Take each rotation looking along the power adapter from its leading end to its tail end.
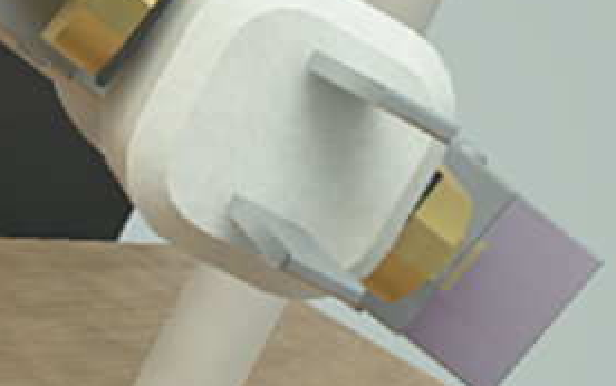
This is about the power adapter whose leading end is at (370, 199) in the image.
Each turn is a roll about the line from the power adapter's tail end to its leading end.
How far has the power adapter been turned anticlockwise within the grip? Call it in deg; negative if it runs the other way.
+9.7
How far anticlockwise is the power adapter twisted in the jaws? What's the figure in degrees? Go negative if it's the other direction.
+9.7
